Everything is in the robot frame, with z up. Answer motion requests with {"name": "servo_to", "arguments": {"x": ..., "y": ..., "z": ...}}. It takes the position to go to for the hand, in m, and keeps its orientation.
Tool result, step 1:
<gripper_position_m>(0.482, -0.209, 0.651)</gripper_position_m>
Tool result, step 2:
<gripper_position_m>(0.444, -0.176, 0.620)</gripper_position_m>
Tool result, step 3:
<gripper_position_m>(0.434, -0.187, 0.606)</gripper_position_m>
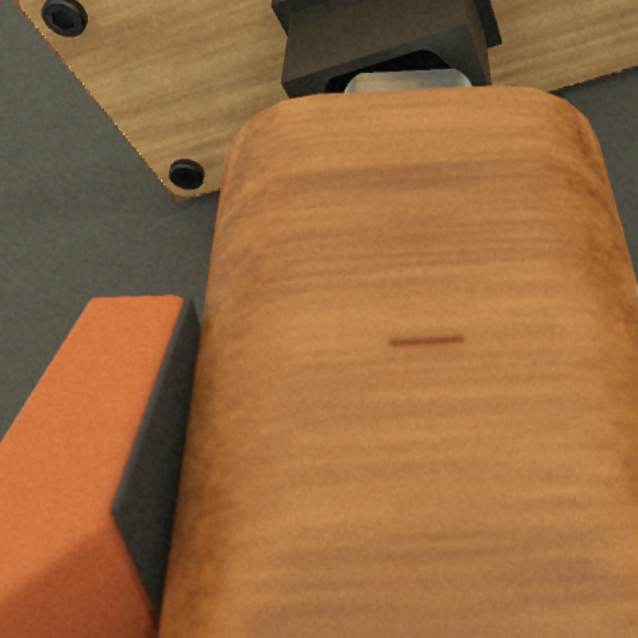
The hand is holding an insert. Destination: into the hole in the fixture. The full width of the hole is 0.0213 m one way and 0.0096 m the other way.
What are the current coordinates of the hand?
(0.434, -0.187, 0.606)
